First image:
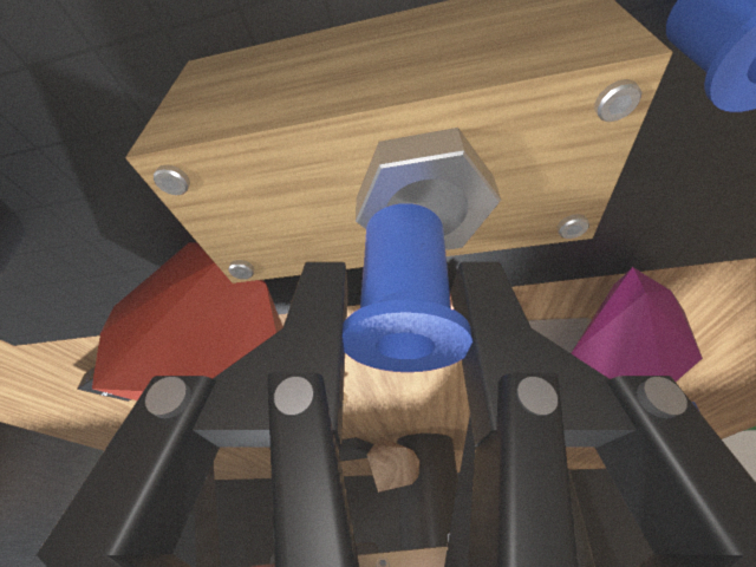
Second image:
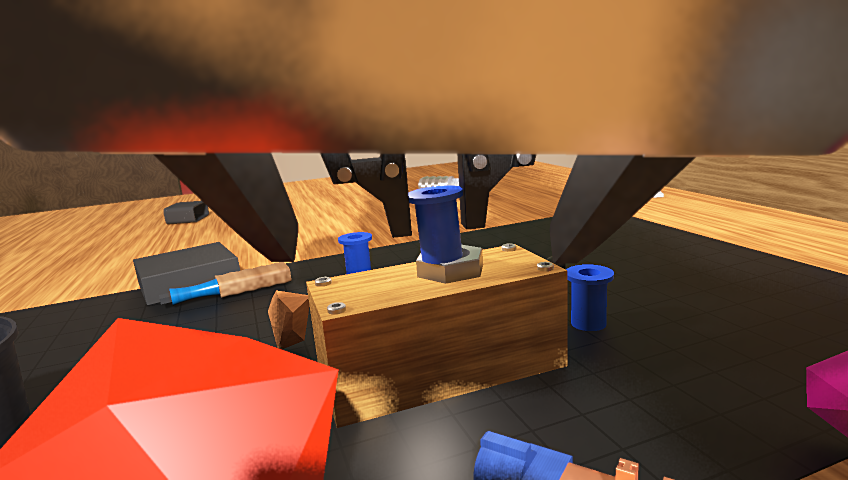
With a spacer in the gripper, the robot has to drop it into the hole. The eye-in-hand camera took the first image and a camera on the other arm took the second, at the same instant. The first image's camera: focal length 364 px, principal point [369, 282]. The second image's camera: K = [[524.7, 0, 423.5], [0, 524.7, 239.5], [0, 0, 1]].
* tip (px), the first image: [404, 232]
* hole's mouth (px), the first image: [426, 212]
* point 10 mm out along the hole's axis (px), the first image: [432, 255]
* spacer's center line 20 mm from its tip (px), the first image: [405, 326]
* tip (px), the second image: [442, 256]
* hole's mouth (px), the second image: [449, 253]
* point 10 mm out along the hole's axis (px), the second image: [448, 226]
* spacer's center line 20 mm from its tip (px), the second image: [435, 201]
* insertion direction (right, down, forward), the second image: [0.07, 0.96, 0.28]
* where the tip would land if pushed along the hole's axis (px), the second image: [442, 258]
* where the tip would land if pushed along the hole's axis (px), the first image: [404, 230]

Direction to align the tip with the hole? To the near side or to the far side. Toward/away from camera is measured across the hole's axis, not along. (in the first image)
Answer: near side

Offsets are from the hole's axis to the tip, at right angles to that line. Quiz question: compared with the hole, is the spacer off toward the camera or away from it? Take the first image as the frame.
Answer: Away from it

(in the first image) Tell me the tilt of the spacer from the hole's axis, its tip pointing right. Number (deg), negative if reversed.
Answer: 3

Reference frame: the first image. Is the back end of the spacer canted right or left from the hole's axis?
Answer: left

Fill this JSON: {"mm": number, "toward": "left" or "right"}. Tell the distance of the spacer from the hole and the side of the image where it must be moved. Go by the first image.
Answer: {"mm": 4.3, "toward": "right"}

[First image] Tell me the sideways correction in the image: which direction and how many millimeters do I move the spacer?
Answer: Right, 4.3 mm

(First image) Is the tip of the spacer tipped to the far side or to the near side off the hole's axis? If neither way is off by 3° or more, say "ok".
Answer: ok

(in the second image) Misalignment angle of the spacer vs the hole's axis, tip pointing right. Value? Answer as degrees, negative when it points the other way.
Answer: 3

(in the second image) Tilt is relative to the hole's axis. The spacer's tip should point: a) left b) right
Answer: a
